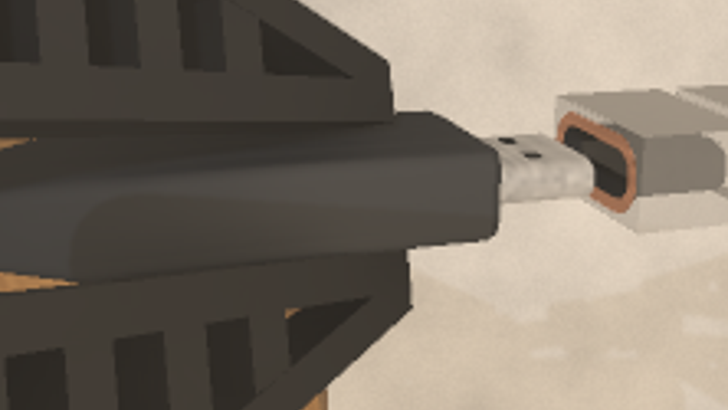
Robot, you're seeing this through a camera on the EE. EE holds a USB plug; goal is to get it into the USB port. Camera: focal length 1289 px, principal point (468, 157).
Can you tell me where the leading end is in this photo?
(566, 163)

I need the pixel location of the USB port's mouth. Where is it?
(594, 160)

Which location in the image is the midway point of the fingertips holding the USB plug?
(373, 188)

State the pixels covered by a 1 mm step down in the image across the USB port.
15.7

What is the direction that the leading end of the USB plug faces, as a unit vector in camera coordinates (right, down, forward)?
[0.92, -0.07, 0.38]

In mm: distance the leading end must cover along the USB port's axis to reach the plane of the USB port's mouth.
2 mm

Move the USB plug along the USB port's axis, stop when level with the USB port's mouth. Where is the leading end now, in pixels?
(593, 161)

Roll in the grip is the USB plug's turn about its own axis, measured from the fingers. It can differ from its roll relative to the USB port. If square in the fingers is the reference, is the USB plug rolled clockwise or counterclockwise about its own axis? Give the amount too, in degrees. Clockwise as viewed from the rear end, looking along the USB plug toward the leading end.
Clockwise, 19°

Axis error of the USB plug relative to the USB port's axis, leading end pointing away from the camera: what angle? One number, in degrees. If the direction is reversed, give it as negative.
0

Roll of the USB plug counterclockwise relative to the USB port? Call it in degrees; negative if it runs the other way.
0

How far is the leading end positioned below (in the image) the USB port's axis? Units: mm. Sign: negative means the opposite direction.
0

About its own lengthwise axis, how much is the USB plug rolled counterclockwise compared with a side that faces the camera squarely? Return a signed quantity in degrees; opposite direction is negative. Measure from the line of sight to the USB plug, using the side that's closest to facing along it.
-17
